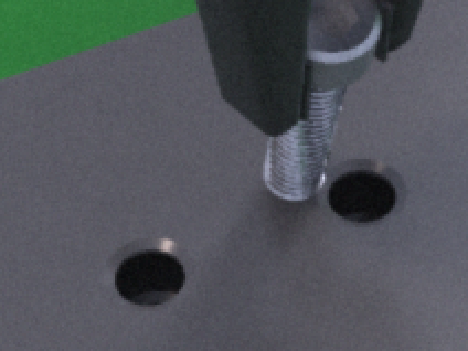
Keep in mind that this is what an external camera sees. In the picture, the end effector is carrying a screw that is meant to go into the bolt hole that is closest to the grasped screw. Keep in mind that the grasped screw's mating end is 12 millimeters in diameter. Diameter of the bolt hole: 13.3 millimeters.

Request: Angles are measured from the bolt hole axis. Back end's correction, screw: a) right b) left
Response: b
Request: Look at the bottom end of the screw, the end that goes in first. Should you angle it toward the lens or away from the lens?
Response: toward
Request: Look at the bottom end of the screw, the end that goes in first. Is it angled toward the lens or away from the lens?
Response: away
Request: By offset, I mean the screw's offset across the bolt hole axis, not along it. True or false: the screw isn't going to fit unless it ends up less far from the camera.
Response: True
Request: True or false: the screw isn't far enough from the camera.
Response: False
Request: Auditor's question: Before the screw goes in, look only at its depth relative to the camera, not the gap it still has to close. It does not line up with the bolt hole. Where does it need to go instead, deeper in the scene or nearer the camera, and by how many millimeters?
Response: Nearer the camera, 2.3 mm
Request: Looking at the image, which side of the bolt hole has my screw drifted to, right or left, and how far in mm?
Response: Left, 13.2 mm
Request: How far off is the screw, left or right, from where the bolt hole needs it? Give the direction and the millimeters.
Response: 13.2 mm left
